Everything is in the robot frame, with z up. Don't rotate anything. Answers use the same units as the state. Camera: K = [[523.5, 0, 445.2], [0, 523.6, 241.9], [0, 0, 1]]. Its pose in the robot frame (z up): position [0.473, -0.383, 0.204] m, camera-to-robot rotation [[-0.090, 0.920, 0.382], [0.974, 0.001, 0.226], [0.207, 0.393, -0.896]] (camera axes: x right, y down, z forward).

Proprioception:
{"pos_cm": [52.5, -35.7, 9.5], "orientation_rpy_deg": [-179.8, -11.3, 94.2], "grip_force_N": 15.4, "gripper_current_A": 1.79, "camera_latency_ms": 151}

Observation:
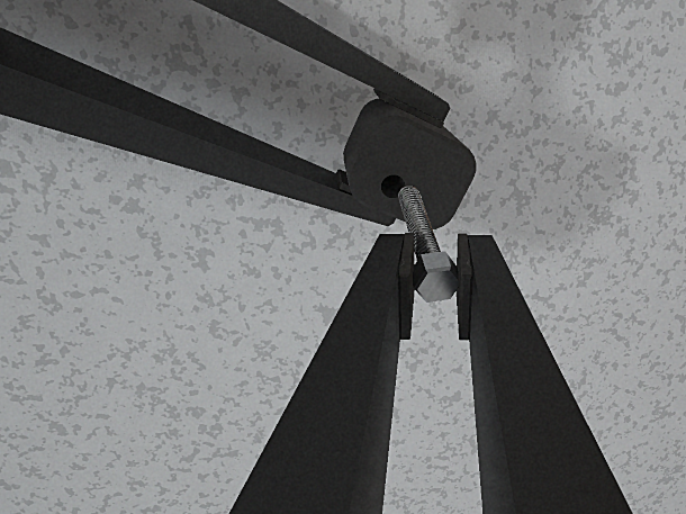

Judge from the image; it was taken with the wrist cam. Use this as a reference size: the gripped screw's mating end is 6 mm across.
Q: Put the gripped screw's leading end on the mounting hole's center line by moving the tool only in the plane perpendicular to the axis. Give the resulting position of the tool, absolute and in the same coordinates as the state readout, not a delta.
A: [52.5, -36.0, 9.5]
